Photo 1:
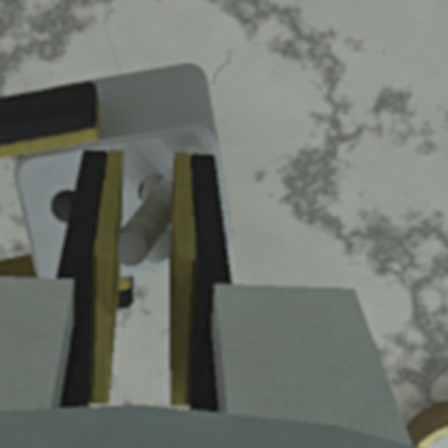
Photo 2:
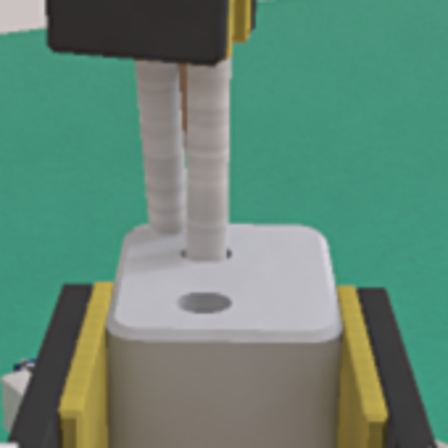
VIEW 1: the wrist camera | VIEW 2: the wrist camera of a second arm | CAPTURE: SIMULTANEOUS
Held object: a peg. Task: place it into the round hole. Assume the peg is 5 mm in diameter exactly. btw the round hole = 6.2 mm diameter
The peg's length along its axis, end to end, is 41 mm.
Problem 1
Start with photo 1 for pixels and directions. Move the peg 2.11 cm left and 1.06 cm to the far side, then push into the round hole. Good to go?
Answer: Not yet. Swing the peg's tail end 14.5 degrees right, pivoting on its leading end. Then make that move, and slide it straight in.
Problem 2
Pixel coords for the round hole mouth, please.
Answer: (68, 206)
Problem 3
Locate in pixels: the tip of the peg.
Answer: (196, 158)
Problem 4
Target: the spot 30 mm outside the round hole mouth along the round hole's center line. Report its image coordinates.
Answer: (51, 280)
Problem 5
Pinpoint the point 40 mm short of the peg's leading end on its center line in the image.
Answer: (131, 246)
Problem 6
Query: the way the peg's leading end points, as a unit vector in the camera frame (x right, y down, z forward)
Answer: [0.23, -0.26, 0.94]
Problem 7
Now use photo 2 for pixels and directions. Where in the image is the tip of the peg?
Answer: (169, 225)
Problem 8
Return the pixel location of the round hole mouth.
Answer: (203, 302)
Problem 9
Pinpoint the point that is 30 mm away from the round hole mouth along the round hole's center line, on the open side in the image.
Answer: (206, 32)
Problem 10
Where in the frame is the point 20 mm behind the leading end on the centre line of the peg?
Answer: (158, 83)
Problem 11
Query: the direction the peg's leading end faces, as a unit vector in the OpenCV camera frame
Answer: [0.04, 0.82, 0.56]
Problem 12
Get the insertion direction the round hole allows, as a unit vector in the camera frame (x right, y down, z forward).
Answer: [-0.02, 0.94, 0.35]
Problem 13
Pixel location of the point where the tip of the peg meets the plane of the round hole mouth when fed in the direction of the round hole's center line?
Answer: (169, 231)
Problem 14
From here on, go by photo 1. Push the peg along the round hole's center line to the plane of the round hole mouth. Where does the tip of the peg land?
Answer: (196, 157)
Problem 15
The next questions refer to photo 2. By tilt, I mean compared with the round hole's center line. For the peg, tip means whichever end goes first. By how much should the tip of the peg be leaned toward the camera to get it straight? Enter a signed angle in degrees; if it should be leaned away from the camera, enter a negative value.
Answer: 14.1°
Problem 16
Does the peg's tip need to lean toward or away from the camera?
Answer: It needs to lean toward the camera.
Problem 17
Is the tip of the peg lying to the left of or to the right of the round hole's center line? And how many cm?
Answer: Left, 0.41 cm
